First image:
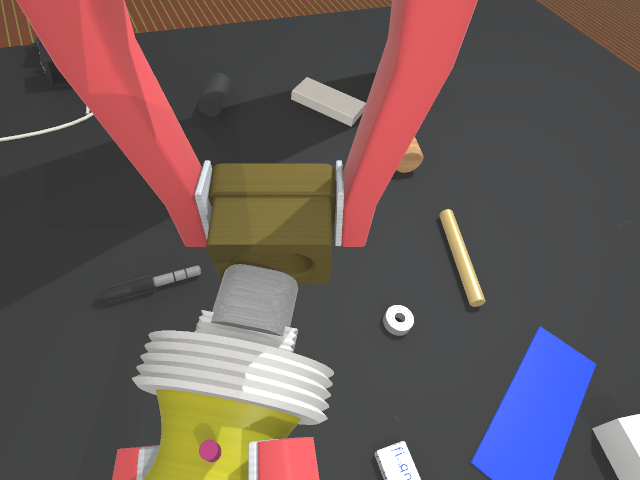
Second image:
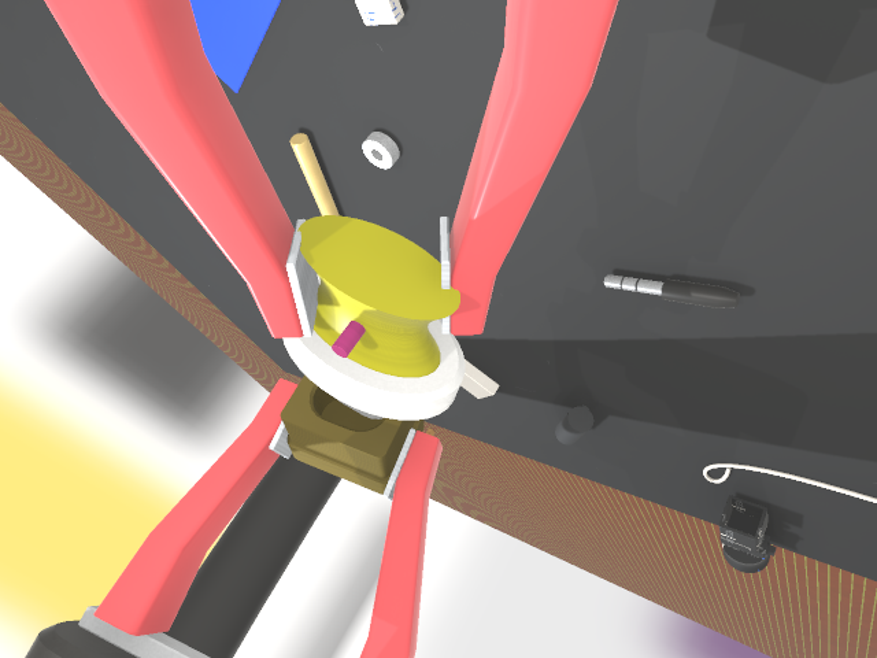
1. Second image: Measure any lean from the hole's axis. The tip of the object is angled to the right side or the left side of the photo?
It is angled to the left side.

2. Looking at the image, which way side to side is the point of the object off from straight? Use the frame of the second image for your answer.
Left

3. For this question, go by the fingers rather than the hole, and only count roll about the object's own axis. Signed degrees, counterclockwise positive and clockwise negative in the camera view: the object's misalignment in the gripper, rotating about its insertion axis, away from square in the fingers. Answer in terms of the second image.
-29°

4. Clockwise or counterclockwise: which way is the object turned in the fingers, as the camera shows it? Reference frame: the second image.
clockwise

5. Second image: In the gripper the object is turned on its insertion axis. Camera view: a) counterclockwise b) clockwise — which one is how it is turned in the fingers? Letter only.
b

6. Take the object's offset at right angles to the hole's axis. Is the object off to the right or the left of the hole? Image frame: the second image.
It's off to the right.

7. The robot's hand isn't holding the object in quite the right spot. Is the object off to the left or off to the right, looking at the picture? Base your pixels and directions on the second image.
It's off to the right.

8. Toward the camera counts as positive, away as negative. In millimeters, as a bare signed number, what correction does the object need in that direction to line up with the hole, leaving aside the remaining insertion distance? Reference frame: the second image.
0.9

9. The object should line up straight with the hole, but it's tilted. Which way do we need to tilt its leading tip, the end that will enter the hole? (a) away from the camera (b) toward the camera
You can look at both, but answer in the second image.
b

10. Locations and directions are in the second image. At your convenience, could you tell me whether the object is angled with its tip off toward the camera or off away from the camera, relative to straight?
Away

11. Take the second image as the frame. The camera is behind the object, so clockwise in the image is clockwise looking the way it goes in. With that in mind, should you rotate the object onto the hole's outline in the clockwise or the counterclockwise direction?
Rotate it in the counterclockwise direction.

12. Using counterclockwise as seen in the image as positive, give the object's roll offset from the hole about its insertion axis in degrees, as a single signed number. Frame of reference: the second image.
-6

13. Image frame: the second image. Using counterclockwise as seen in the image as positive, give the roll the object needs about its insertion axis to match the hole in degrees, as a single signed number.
6
